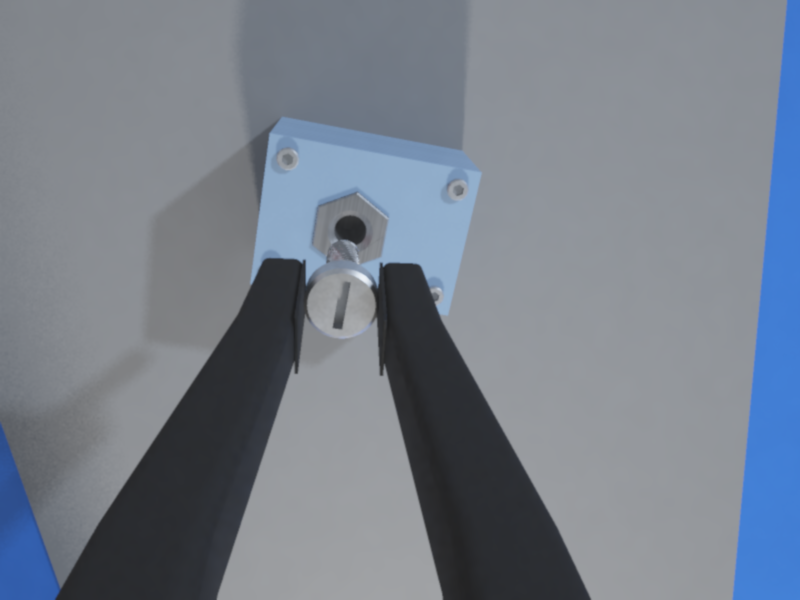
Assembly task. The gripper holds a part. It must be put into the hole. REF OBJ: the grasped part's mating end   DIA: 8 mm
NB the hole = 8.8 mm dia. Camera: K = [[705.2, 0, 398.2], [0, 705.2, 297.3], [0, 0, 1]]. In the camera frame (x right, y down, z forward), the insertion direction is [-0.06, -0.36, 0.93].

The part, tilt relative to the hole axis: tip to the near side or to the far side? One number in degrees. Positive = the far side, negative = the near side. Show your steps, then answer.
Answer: If it were straight, the part would be seen about 18° from end-on
It's seen about 18° from end-on
Its back end leans 18 - 18 = 0°
Final answer: 0
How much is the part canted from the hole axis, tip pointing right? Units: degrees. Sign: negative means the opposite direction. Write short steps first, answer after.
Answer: Tip at (343, 254)
30 mm back along its center line: (341, 300)
If it were straight, that would be at (341, 300)
The difference has a component of 0.1 px left
At about 4.95 px/mm, that's 0.1 / 4.95 = 0.0 mm
Its back end leans asin(0.0 / 30) = 0° that way
Final answer: 0
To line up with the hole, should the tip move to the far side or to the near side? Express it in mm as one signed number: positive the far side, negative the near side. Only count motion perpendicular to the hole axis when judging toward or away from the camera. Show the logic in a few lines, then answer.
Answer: Tip at (343, 254), hole at (350, 232)
Gap along the axis ≈ 21.7 mm
Pushed straight in, it lands at (344, 230)
Its miss has a component of 1.9 px to the near side
Scale that way ≈ 3.56 px/mm
Offset = 1.9 / 3.56 = 0.5 mm
Final answer: 0.5
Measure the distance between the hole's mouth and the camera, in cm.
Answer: 19.3 cm
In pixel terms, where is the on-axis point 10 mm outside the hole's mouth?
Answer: (350, 243)
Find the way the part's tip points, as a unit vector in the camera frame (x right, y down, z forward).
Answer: [-0.06, -0.37, 0.93]
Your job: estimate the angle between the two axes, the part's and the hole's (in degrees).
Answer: 0
